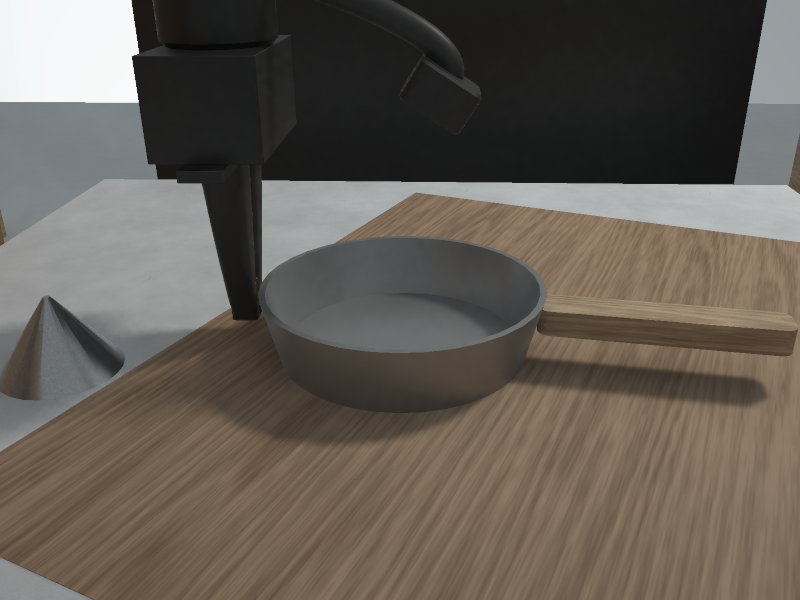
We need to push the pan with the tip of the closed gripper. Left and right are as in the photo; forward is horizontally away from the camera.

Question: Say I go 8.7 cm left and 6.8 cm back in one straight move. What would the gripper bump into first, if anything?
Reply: The solid steel cone
